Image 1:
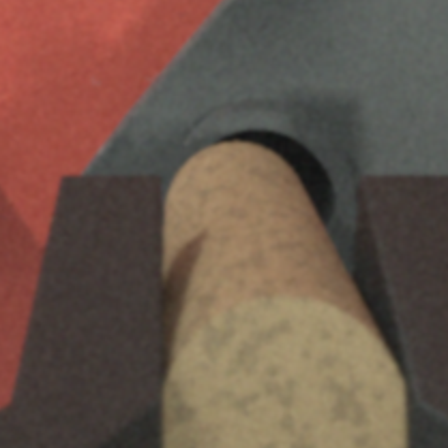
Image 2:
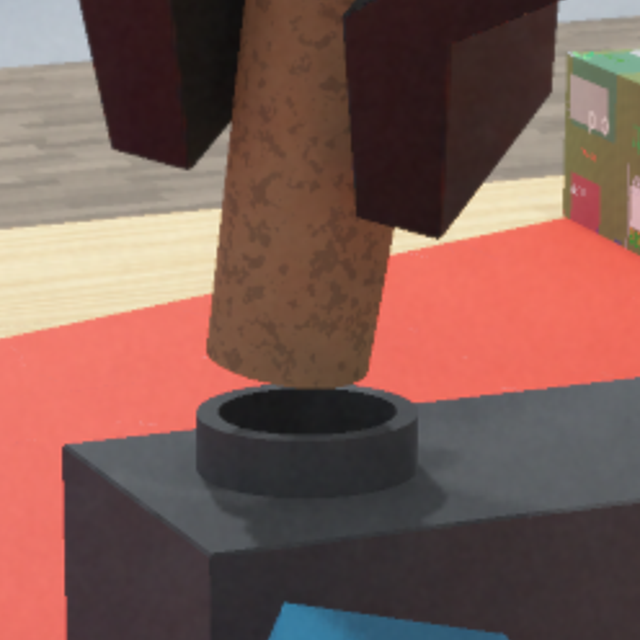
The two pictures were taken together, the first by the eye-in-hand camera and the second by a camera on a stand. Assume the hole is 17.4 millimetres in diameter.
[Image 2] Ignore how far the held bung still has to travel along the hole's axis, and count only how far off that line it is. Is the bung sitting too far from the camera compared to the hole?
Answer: Yes
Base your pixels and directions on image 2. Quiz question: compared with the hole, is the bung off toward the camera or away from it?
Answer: Away from it
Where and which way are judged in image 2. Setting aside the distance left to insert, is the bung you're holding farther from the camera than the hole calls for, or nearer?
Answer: Farther
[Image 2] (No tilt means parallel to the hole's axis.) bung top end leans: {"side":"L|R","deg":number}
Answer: {"side":"R","deg":8}
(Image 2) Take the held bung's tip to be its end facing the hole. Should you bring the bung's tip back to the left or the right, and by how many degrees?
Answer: The right, 8°
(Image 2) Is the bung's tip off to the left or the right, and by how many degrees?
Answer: The left, 8°
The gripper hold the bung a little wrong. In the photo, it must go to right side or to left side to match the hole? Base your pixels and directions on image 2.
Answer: Right side
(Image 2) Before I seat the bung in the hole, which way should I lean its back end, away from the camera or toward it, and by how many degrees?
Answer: Away from the camera, by 4 degrees.
